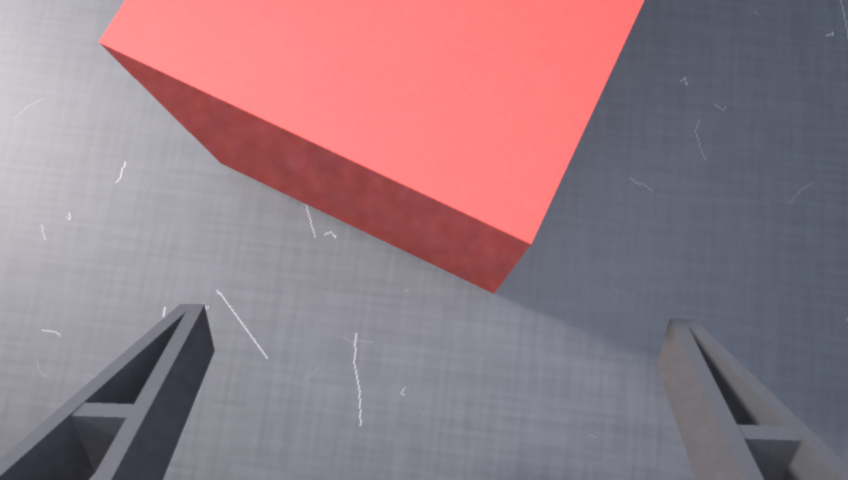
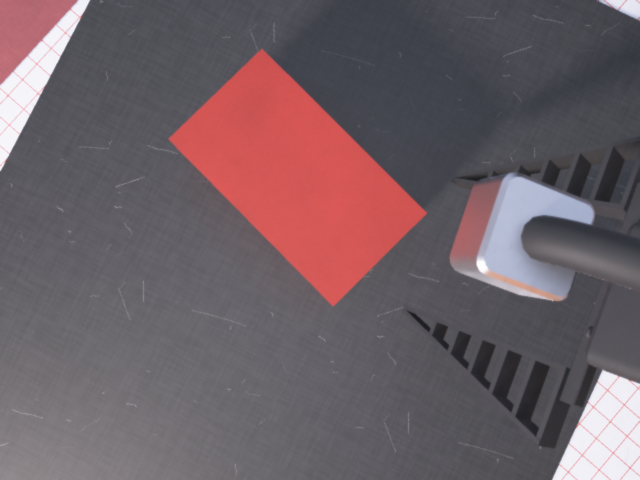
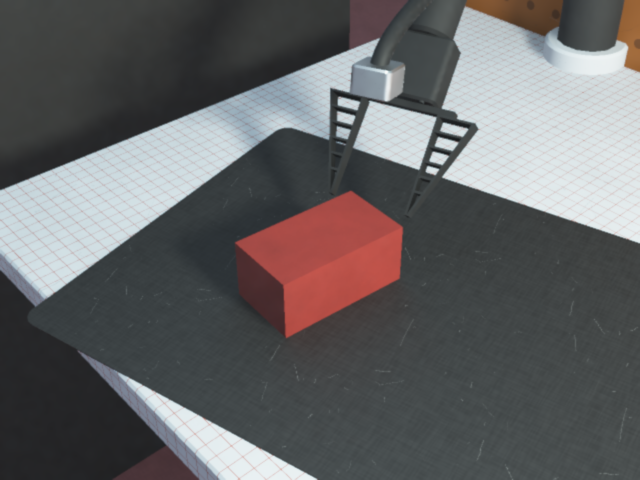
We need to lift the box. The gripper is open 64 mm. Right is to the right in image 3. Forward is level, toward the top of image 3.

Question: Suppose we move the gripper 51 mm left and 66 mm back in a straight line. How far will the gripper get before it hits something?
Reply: About 25 mm
